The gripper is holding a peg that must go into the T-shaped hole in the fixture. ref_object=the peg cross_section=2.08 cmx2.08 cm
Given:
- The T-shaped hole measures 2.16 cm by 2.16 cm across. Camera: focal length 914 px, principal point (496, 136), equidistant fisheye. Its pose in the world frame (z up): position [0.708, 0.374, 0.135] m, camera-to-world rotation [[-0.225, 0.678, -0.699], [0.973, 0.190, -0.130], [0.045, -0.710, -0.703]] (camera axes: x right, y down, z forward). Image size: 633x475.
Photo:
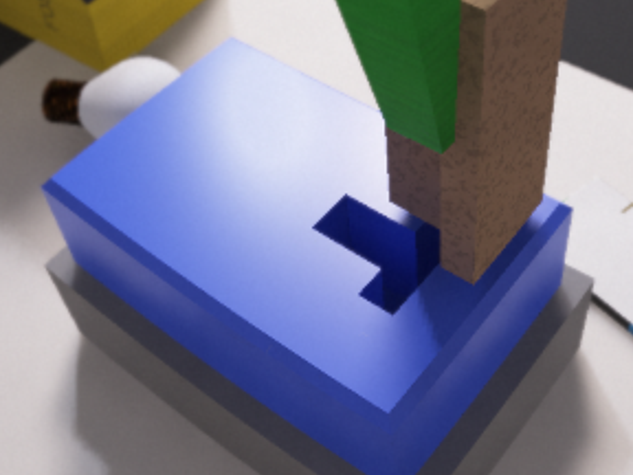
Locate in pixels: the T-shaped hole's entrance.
(379, 239)
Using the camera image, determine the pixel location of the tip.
(455, 213)
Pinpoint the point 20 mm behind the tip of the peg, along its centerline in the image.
(457, 125)
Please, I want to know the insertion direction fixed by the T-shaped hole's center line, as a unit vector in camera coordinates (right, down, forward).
[-0.04, 0.71, 0.70]
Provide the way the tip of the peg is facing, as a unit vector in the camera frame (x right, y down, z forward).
[-0.04, 0.71, 0.70]
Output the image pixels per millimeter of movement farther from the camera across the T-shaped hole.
4.8
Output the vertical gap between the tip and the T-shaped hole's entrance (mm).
2.7
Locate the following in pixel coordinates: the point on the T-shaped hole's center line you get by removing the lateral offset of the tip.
(378, 228)
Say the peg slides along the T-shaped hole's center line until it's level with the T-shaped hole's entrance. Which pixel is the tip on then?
(455, 223)
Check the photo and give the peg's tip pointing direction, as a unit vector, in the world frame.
[0.00, 0.00, -1.00]
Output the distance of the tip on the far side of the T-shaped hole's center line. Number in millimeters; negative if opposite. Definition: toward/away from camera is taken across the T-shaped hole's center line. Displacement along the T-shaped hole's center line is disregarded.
+2.8
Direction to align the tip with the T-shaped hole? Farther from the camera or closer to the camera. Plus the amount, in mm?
2.8 mm closer
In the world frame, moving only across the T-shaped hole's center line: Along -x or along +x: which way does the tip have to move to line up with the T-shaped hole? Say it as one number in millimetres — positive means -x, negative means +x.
-6.6
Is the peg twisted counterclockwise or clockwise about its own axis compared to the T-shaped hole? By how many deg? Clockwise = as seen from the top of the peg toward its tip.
0 degrees
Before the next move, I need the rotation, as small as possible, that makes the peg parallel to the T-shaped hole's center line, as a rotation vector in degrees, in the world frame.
[0, 0, 0]
